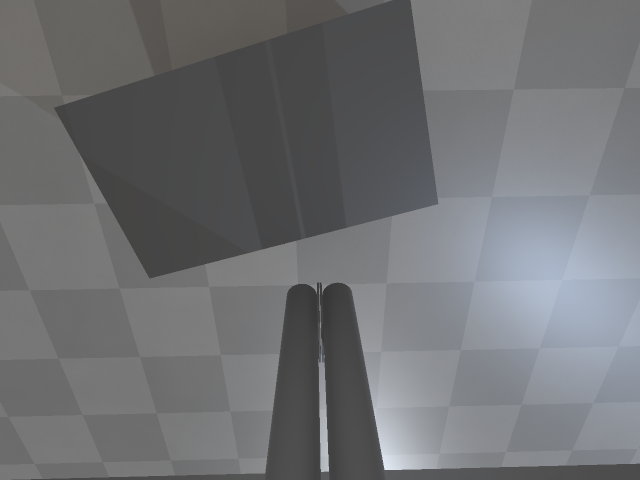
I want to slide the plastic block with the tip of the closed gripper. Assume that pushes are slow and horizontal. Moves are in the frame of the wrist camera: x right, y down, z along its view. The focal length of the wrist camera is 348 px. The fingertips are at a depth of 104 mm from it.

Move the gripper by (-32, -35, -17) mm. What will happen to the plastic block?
It slides, and turns clockwise by about 35° (seen from above).

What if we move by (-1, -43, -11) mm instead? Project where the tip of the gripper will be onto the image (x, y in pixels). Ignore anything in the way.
(317, 148)

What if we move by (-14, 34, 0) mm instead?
(272, 415)

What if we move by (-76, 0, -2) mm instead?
(61, 301)

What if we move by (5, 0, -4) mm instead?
(336, 303)
